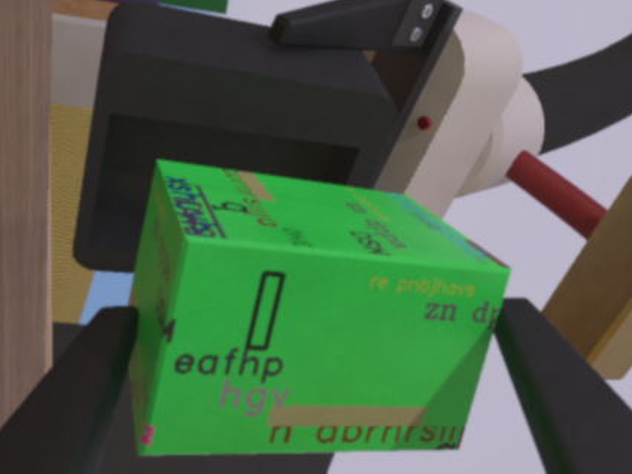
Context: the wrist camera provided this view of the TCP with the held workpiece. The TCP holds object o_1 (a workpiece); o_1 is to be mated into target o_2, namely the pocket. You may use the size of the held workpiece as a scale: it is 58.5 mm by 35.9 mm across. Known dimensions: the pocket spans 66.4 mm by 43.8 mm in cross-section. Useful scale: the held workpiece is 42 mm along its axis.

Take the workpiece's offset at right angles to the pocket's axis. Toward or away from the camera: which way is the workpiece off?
Toward the camera
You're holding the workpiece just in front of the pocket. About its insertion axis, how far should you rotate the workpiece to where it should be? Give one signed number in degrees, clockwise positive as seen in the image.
-2°
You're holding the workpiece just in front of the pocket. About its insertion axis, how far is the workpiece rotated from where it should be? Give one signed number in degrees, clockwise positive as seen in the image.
+2°
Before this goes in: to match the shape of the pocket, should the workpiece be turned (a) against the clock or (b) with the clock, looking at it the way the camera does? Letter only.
a
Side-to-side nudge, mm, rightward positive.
-9.1 mm
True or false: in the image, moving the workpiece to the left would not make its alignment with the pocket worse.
True
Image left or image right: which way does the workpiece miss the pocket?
Image right
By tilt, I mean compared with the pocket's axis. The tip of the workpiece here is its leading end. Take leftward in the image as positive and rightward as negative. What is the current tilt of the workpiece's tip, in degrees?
9°
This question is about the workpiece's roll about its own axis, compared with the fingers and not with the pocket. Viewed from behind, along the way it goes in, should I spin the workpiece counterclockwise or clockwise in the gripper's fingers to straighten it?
counterclockwise
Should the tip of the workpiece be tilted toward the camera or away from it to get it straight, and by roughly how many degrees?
Toward the camera, 18°
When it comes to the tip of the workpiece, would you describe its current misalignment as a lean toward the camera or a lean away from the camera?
Away
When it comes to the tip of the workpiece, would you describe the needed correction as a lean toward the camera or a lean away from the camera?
Toward
